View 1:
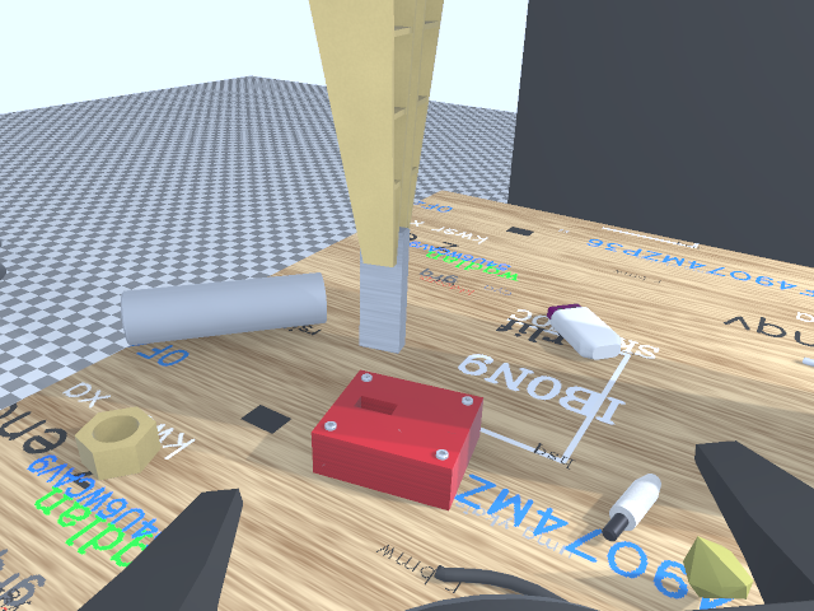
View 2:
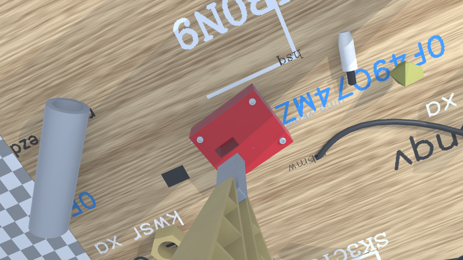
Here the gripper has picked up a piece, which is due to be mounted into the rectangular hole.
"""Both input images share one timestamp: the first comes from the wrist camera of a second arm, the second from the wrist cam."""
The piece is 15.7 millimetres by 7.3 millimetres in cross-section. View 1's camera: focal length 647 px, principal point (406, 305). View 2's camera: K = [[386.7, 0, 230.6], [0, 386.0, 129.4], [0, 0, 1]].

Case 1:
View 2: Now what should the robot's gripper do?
Shift the piece 2.5 mm left and 1.1 mm farther from the camera. Then push it straight in.
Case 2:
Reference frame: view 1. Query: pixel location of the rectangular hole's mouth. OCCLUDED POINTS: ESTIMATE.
(375, 405)
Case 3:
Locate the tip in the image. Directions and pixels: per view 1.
(382, 346)
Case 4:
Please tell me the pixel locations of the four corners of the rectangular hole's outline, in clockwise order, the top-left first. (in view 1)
(361, 395), (398, 404), (391, 415), (353, 406)
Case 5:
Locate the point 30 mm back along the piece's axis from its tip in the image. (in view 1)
(384, 273)
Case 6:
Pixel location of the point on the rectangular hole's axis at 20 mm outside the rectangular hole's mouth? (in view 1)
(376, 363)
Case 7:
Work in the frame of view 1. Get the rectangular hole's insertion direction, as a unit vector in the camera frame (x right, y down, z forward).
[-0.03, 0.89, 0.46]
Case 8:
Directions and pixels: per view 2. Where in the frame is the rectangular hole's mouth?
(226, 147)
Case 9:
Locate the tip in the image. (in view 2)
(231, 163)
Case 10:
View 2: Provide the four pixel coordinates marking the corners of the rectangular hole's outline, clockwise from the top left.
(214, 150), (232, 136), (239, 145), (220, 158)
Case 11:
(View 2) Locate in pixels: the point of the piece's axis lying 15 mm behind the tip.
(231, 174)
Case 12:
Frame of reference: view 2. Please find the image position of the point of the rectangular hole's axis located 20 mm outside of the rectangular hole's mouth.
(226, 159)
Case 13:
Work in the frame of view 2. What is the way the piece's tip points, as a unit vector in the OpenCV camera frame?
[0.00, -0.32, 0.95]
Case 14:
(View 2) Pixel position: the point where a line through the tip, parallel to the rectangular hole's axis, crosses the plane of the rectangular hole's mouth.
(230, 146)
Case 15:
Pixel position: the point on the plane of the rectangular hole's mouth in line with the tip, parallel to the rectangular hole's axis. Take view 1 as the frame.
(381, 407)
